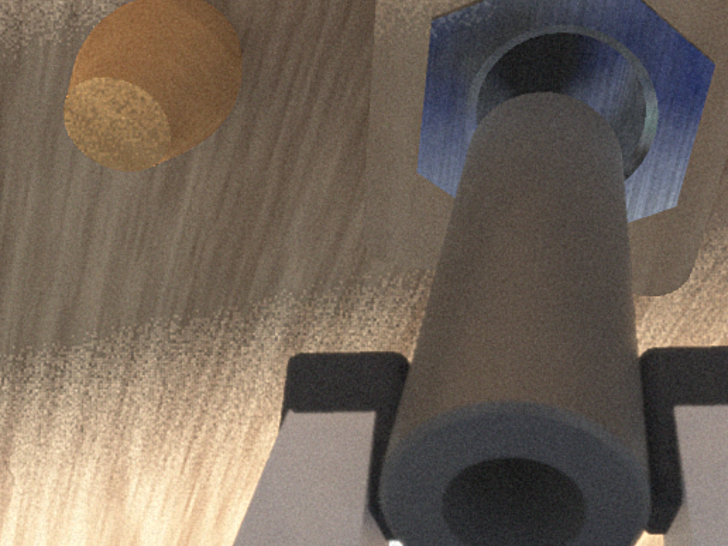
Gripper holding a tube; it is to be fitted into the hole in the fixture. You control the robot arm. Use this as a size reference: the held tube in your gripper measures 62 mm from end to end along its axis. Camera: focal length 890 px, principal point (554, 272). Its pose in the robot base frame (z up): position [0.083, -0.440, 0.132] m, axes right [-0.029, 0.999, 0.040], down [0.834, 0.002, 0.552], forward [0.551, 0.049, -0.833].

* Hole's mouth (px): (561, 120)
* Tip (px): (544, 166)
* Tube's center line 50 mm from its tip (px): (523, 409)
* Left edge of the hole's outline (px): (476, 128)
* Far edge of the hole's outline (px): (568, 195)
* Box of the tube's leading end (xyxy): [467, 92, 622, 233]
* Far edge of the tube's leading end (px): (551, 233)
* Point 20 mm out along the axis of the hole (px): (569, 186)
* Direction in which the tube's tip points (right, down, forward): [0.03, -0.53, 0.84]
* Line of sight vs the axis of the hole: 24°
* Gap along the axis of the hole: 7.3 mm
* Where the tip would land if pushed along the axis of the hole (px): (543, 143)
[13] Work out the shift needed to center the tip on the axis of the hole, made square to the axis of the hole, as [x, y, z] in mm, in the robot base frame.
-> [-3.6, 2.6, 0.0]
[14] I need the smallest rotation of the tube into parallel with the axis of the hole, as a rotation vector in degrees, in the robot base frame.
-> [-4, 1, 0]
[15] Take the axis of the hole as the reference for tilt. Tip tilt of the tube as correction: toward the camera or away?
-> As correction, the tip should be tilted 2° toward the camera.
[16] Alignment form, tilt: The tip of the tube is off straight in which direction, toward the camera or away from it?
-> The tip is off straight by 2° away from the camera.
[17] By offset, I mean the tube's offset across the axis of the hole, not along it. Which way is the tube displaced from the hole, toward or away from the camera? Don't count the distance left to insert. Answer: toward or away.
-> away
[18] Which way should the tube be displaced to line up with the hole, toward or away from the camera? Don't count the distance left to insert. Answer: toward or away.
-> toward
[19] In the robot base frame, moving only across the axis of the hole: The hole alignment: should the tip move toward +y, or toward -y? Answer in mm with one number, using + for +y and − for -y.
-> 2.6
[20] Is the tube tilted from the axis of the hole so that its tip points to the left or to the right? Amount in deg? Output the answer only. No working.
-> Right, 4°
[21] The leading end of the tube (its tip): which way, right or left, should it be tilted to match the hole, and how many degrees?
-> Left, 4°
